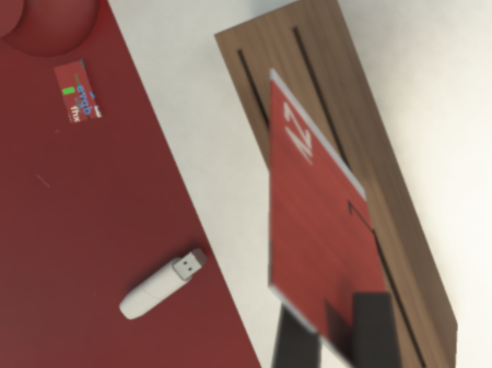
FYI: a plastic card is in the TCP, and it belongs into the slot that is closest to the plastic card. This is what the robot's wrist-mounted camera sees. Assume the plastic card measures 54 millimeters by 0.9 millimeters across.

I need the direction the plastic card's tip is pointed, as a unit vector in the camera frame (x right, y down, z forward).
[-0.09, -0.48, 0.87]

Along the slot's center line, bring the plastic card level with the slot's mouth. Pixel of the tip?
(330, 122)

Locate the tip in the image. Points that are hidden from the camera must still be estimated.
(319, 132)

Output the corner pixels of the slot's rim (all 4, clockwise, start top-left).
(291, 31), (296, 29), (352, 176), (348, 177)

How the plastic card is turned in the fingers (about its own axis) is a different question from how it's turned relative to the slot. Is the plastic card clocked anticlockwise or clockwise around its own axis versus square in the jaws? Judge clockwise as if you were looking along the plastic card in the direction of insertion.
Anticlockwise

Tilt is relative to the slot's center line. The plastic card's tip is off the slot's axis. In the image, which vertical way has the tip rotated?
Up

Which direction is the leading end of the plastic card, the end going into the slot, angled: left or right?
left

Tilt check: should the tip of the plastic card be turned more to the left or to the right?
right

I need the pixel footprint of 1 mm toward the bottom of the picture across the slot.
2.9

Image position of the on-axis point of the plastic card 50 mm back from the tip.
(334, 240)

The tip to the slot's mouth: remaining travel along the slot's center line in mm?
14 mm

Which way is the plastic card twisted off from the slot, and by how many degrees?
Counterclockwise, 9°

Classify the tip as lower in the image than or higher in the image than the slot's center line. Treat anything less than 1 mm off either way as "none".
Lower
